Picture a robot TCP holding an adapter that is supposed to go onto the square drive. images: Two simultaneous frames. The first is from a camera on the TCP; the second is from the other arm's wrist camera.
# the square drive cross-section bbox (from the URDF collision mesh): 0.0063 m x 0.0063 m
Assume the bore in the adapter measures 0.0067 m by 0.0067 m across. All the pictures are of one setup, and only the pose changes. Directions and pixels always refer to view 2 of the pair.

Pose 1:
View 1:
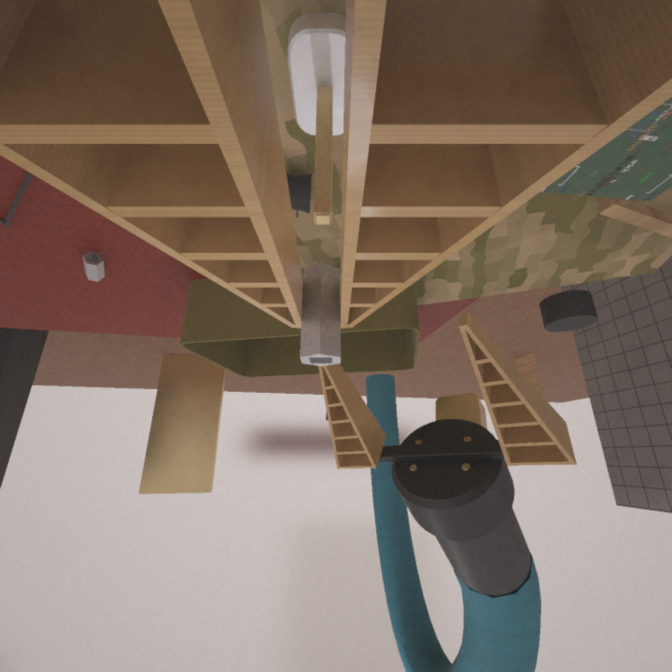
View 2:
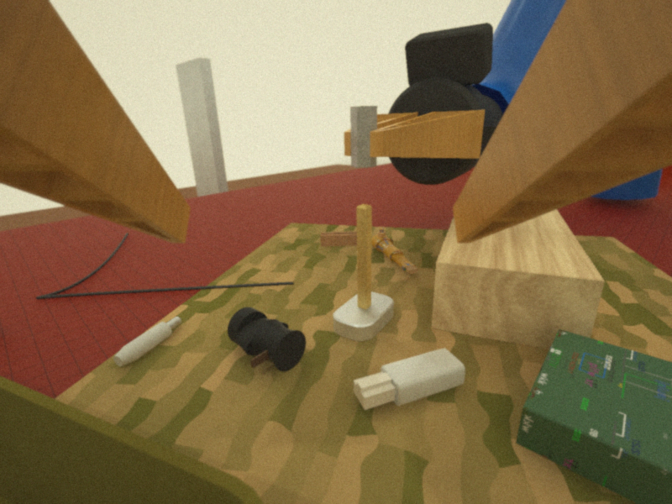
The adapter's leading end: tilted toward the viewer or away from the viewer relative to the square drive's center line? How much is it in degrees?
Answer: 0°

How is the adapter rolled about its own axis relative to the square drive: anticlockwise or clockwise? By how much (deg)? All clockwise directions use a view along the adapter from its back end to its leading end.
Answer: 0°

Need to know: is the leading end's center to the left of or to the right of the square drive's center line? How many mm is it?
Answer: 0.0 mm

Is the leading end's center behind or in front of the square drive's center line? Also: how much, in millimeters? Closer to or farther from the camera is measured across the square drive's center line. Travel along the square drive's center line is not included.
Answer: 0.0 mm

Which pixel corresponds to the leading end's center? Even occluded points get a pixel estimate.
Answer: [363, 166]

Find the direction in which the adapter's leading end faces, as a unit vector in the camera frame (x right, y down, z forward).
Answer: [0.03, 0.94, 0.35]

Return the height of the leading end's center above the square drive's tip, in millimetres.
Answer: 21.0

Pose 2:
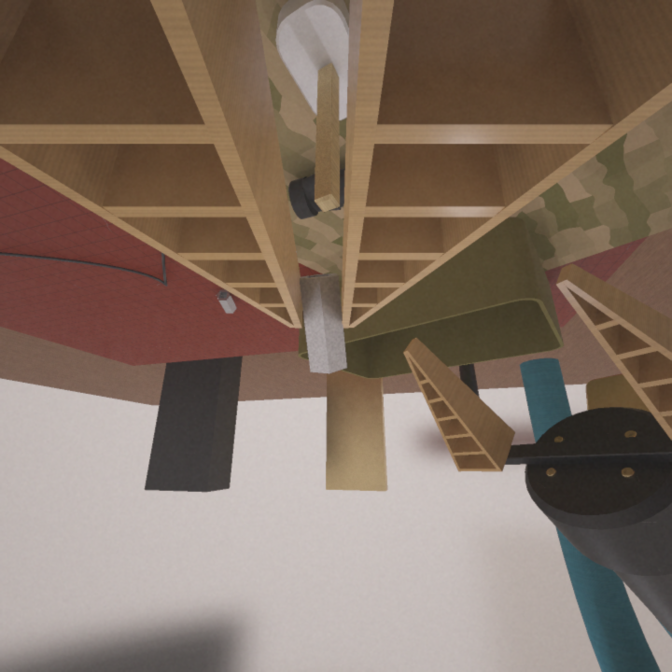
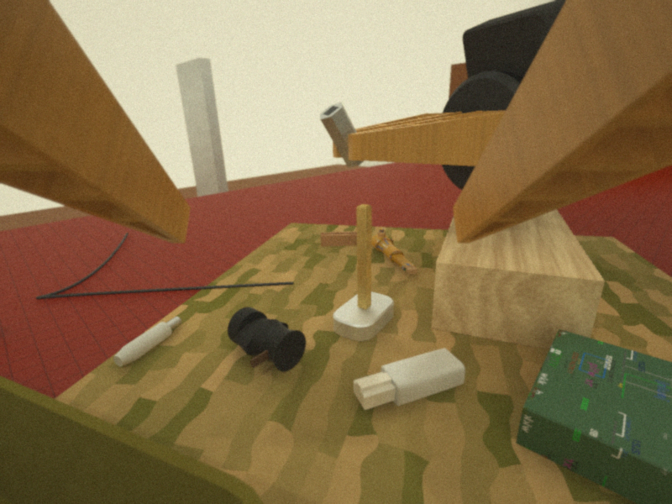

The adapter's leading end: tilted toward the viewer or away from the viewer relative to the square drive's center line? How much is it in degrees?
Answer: 25° away

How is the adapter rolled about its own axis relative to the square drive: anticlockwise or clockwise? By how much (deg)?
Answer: 30° clockwise

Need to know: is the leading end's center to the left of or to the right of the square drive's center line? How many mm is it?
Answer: 3.3 mm left

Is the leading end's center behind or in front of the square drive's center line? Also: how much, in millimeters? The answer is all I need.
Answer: 0.8 mm behind

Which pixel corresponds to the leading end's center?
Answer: [357, 159]

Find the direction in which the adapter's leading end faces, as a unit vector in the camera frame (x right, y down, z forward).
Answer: [0.47, 0.63, 0.61]

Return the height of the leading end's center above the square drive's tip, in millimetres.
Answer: 24.5

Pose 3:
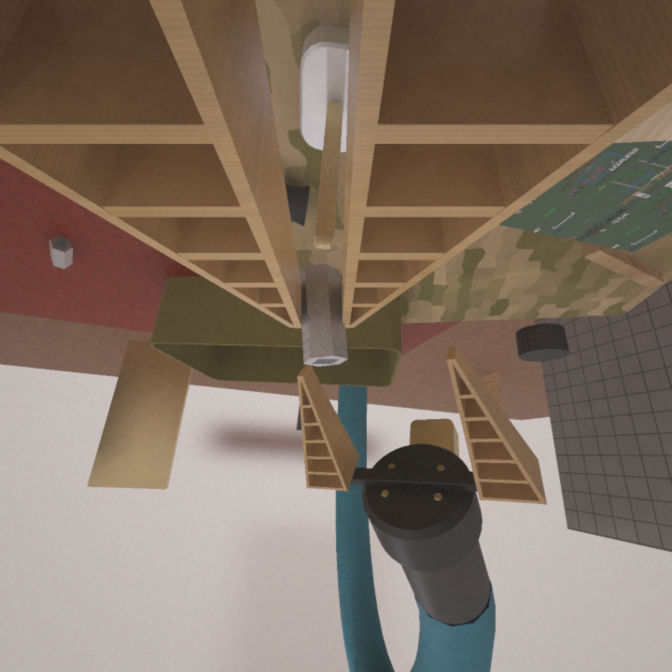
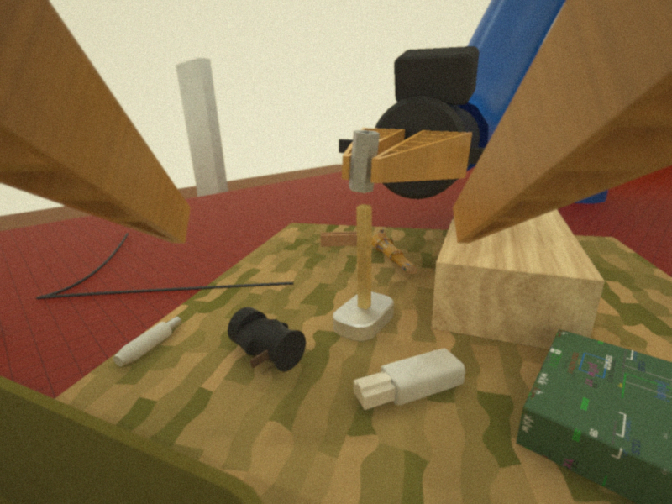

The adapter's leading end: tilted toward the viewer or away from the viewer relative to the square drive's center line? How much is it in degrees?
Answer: 6° away

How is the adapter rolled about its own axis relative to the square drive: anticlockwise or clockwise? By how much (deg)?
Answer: 15° clockwise

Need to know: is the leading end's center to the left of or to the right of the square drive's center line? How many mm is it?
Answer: 1.8 mm left

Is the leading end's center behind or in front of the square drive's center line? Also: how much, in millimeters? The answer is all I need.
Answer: 1.8 mm in front

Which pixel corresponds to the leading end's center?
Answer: [360, 189]

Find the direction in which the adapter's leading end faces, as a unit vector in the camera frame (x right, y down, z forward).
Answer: [-0.06, 0.89, 0.45]

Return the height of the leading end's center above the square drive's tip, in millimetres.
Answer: 9.2
